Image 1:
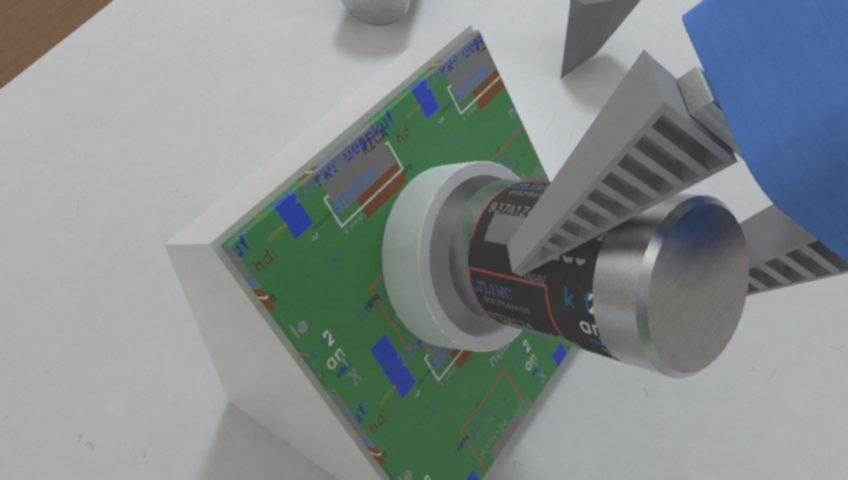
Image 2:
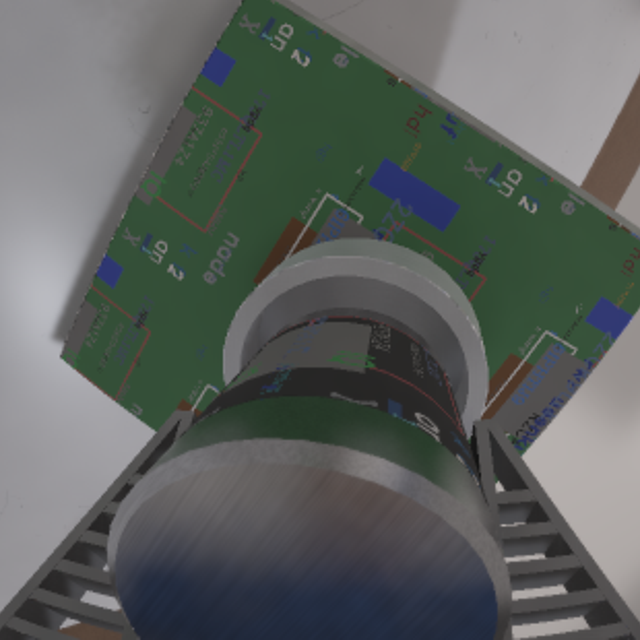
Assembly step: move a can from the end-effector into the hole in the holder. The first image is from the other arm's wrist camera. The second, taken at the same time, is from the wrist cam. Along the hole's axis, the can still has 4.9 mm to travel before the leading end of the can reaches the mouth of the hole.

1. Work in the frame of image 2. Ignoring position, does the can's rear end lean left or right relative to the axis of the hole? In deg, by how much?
right, 1°
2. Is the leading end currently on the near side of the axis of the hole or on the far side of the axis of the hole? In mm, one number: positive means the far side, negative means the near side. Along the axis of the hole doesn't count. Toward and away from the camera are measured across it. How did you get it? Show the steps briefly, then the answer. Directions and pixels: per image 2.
Image 2: leading end at [348, 403], hole at [351, 384]
Image 1: leading end at [501, 249], hole at [488, 256]
Let g be the gap along the axis, d the offset away from image 2's camera, and s the offset to the right in image 2
s ≈ 0.6 mm
In image 2 it looks 4.8 mm out along the axis: 0.48 g + 0.87 d = 4.8
In image 1 it looks 4.3 mm out along the axis: 0.74 g + 0.36 d - 0.57 s = 4.3
Solving: g = 4.9 mm, d = 2.8 mm
Answer: +2.8
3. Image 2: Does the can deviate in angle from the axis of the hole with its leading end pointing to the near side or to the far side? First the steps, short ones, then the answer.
If it were straight, the can would be seen about 31° from end-on
It's seen about 21° from end-on
Its rear end leans 31 - 21 = 10° to the near side, so its leading end points to the far side
Answer: far side
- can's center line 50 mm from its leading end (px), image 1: [613, 271]
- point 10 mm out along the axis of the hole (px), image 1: [510, 256]
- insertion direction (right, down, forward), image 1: [-0.68, 0.01, 0.74]
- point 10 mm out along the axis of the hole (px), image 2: [346, 404]
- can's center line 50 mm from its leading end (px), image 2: [325, 506]
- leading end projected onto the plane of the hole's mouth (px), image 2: [351, 394]
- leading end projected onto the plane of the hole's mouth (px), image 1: [490, 249]
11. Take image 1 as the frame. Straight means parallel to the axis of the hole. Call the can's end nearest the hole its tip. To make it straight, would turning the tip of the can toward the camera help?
Yes
